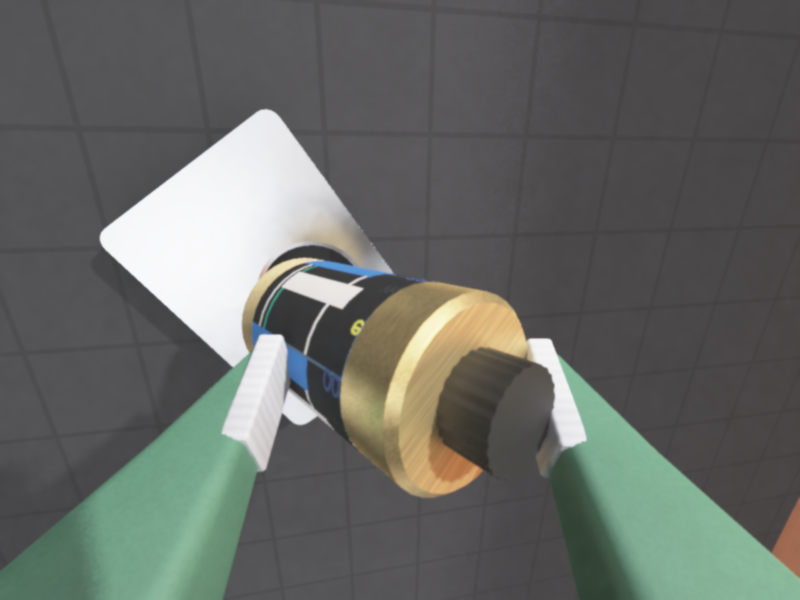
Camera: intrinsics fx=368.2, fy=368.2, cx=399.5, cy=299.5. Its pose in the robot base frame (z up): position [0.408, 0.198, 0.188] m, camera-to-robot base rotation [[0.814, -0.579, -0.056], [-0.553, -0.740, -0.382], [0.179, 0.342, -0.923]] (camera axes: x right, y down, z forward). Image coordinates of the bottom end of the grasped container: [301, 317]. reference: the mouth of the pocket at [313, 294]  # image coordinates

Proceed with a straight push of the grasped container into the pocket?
No. Tilt the grasped container's tail end 28 degrees left and 13 degrees to the far side, pivoting on its leading end. Move the grasped container 3.2 mm right and 2.9 mm to the far side. Then slide it straight in.
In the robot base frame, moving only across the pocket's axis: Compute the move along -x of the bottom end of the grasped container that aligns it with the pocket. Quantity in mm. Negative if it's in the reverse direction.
-0.1
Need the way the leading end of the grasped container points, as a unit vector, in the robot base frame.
[-0.46, 0.20, -0.86]
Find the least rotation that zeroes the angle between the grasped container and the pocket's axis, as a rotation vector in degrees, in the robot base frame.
[-12, -28, 0]
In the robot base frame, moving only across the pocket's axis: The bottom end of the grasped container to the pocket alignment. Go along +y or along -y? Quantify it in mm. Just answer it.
-y, 4.4 mm
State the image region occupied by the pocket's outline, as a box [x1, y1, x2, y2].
[261, 245, 362, 339]
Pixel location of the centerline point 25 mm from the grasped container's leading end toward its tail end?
[335, 333]
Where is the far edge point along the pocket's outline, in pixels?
[306, 339]
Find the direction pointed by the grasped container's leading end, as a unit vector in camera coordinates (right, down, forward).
[-0.64, -0.17, 0.75]
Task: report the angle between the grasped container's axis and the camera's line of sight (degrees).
29 degrees
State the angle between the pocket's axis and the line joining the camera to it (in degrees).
19 degrees
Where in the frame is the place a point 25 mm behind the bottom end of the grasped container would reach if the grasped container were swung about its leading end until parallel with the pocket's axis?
[296, 348]
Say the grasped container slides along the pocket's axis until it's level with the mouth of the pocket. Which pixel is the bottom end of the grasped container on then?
[307, 287]
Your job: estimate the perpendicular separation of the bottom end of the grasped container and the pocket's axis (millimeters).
4.4 mm
